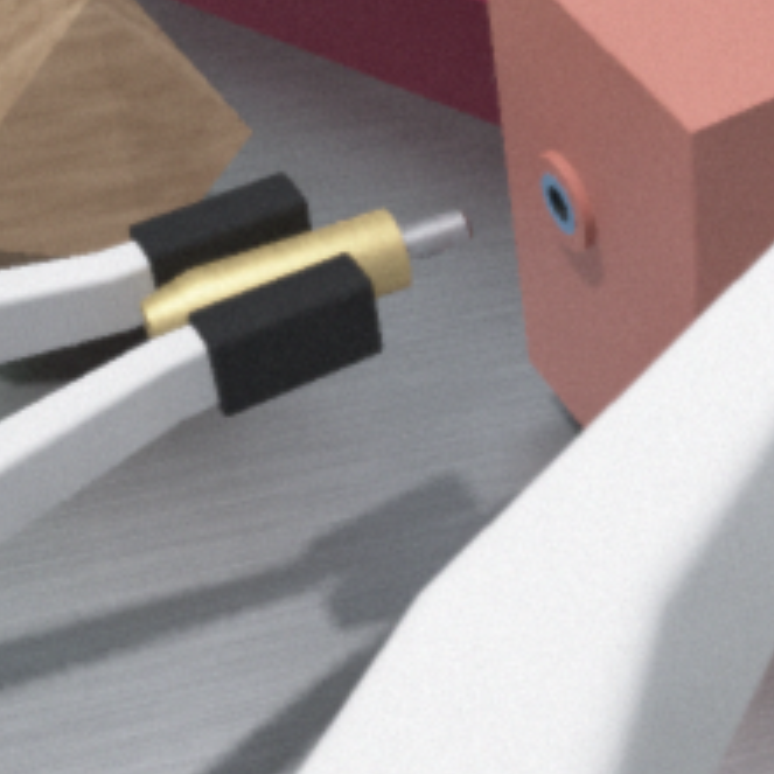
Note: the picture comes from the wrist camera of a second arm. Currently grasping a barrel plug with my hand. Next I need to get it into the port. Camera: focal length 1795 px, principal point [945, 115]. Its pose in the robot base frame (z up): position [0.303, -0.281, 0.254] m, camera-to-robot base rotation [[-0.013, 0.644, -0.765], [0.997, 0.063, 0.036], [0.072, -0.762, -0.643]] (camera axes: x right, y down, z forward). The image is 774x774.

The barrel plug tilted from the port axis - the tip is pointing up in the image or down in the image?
down
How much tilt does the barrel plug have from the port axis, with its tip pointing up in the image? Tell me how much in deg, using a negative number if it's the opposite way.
-5
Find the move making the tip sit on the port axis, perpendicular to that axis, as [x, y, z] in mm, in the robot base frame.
[4.8, 4.0, 2.6]
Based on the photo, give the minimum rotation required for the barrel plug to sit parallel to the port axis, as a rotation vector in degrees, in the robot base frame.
[2, 1, 5]
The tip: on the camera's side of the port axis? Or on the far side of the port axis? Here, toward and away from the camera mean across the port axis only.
far side
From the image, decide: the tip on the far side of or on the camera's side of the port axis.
far side
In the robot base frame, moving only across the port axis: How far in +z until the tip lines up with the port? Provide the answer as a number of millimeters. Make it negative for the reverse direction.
2.6
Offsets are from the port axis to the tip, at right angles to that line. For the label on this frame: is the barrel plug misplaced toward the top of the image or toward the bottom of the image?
Top
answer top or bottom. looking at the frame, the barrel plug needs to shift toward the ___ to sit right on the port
bottom
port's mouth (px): [558, 204]
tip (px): [467, 224]
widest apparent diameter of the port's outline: 39 px
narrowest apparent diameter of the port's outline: 13 px
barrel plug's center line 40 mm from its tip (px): [192, 315]
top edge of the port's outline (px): [550, 186]
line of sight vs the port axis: 71°
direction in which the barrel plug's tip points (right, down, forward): [0.82, -0.28, 0.49]
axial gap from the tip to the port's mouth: 12.1 mm
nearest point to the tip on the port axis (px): [485, 235]
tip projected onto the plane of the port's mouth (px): [539, 193]
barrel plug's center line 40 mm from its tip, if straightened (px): [203, 338]
